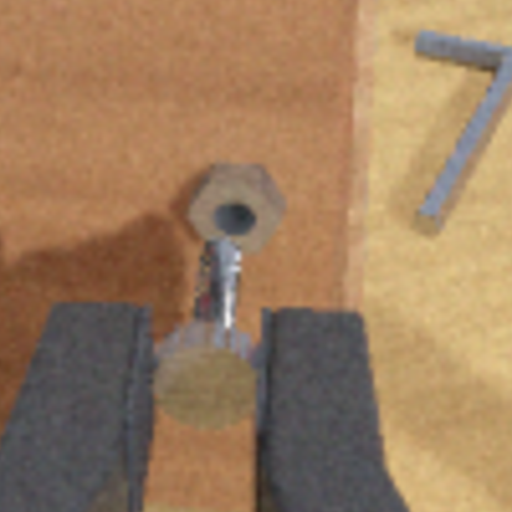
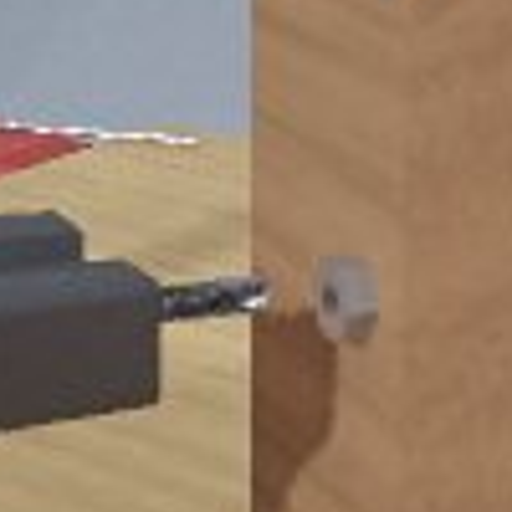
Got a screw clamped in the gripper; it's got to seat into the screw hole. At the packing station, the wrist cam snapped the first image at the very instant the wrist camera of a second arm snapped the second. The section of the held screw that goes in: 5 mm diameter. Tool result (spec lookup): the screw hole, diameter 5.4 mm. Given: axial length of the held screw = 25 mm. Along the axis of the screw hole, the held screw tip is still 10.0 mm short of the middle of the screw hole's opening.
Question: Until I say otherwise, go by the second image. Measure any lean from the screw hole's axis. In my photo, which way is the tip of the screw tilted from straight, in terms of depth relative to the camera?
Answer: Away from the camera

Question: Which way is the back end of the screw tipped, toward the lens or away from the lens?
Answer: Toward the lens
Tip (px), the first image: (221, 252)
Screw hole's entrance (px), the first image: (234, 218)
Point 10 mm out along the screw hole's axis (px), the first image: (221, 267)
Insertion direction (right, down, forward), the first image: [0.17, -0.60, 0.78]
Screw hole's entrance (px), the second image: (330, 301)
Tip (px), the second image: (260, 293)
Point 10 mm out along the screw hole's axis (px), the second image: (260, 310)
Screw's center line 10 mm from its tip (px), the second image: (192, 301)
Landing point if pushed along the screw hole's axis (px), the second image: (330, 284)
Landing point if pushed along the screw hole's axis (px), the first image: (234, 204)
